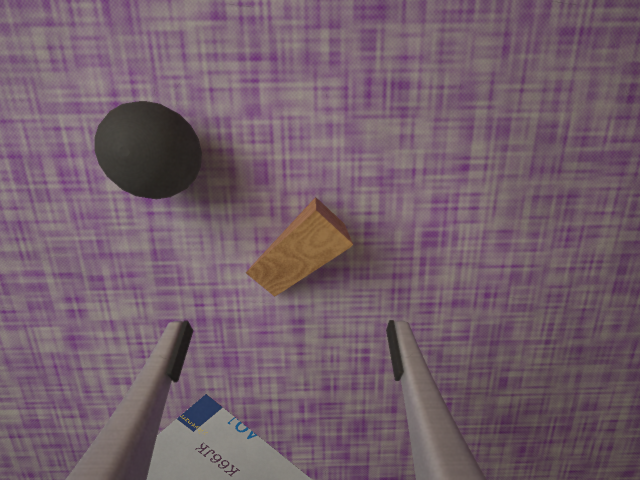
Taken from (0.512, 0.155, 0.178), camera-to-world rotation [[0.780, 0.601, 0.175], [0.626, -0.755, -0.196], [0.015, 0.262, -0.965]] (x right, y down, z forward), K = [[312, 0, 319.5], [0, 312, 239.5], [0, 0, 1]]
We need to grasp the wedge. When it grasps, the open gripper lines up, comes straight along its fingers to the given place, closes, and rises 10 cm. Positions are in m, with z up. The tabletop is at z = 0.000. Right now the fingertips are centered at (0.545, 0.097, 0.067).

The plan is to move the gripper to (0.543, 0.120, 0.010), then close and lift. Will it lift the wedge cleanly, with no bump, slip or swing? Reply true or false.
true
